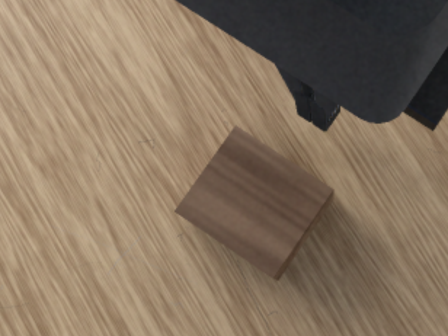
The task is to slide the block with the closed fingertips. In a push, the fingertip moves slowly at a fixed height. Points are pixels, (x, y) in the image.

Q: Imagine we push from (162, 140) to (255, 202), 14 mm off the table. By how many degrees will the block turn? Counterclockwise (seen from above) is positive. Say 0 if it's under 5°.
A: 0
